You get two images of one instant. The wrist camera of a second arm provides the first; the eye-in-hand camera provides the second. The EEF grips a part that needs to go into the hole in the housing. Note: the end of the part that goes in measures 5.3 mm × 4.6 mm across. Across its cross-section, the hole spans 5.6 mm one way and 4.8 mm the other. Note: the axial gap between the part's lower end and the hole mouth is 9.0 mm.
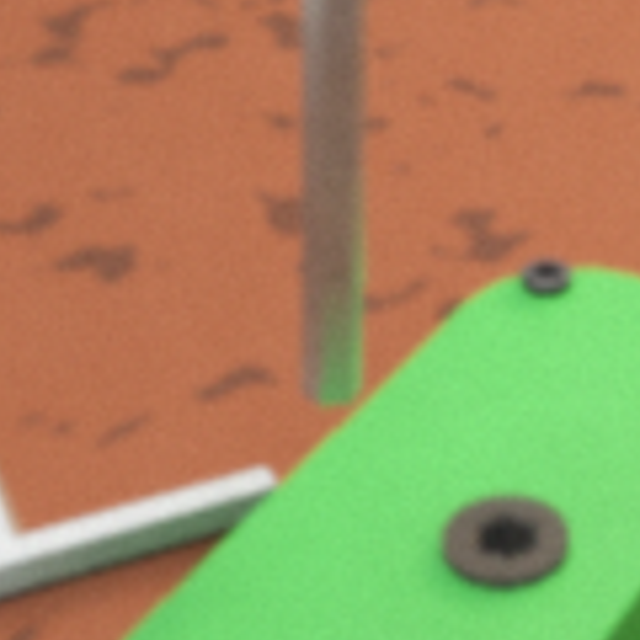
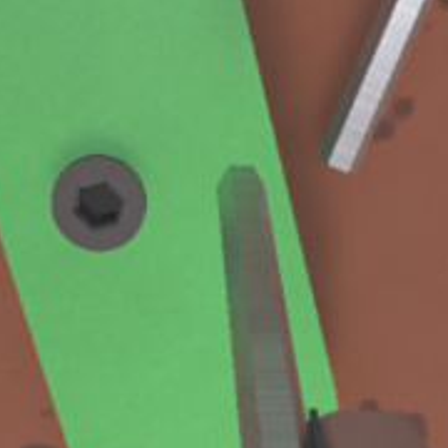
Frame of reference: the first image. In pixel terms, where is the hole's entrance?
(505, 535)
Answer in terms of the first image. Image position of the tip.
(331, 394)
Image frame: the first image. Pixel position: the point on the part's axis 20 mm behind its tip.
(333, 178)
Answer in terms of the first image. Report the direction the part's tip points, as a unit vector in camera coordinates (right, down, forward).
[-0.10, 0.86, 0.51]
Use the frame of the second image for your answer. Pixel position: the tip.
(240, 185)
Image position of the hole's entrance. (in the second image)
(98, 205)
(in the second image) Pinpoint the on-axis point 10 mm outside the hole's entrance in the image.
(91, 225)
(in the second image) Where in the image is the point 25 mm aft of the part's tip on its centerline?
(253, 277)
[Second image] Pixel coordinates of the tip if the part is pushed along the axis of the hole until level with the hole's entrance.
(239, 169)
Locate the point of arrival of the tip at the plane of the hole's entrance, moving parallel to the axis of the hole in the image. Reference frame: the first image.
(339, 475)
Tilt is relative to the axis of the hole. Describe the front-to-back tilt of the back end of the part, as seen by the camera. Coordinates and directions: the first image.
Leaning away from the camera
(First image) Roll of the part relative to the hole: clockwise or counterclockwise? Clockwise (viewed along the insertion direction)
clockwise
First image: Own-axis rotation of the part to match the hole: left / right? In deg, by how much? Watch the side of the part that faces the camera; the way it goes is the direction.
15° right
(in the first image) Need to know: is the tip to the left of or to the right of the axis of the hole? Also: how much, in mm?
14.0 mm left
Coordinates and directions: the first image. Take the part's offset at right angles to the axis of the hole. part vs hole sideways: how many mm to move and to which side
14.0 mm, right
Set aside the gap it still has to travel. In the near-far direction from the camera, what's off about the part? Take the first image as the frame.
It's too far from the camera.
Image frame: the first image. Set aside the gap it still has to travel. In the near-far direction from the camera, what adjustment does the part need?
Move it nearer the camera.
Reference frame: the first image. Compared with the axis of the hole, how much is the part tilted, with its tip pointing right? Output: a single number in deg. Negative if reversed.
-5
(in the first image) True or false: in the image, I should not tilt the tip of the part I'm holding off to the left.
True
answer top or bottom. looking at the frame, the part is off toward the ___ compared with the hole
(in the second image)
top
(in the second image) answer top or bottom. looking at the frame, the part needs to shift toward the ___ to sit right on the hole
bottom
